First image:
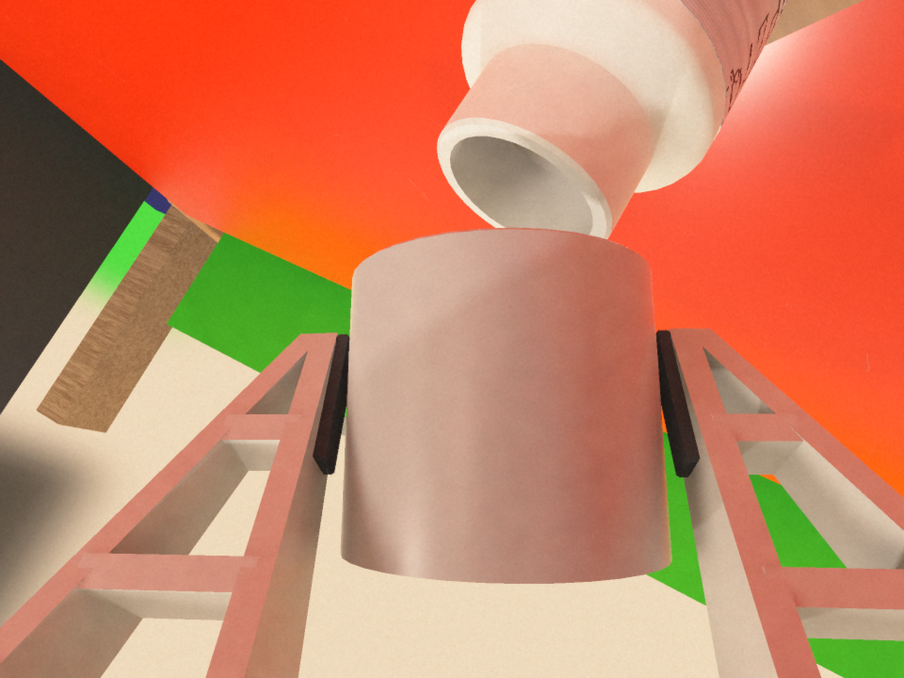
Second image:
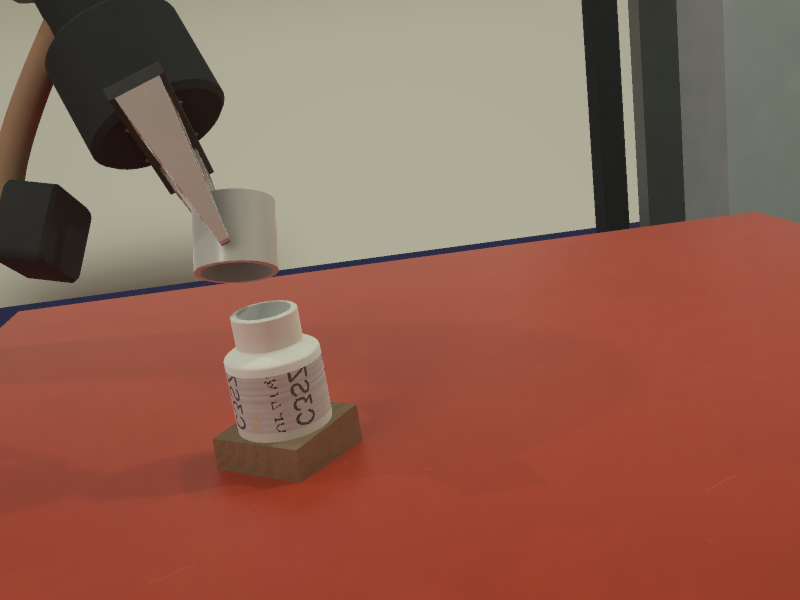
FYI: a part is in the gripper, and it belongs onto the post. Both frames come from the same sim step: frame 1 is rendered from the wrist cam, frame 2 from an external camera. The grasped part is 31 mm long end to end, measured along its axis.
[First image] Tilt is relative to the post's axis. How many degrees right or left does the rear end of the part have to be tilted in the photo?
30.2° left.
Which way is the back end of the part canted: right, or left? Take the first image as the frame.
It's canted right.
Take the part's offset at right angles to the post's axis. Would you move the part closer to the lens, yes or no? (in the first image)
No
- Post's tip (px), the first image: (518, 195)
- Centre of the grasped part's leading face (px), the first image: (498, 284)
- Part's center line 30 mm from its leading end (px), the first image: (501, 541)
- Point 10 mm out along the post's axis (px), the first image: (484, 250)
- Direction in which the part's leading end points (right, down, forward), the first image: [0.01, -0.98, 0.21]
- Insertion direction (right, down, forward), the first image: [0.51, -0.83, 0.22]
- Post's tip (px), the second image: (263, 310)
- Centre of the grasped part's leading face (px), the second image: (236, 272)
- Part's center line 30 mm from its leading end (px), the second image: (233, 204)
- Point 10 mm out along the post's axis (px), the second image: (258, 288)
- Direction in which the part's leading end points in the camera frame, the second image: [0.08, 0.97, -0.23]
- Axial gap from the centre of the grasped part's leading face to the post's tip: 17 mm
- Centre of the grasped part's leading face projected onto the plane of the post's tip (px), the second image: (244, 310)
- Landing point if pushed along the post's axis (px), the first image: (561, 179)
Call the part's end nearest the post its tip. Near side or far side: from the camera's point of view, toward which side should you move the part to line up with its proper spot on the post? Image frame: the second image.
Near side
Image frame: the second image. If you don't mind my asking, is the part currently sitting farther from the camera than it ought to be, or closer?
farther
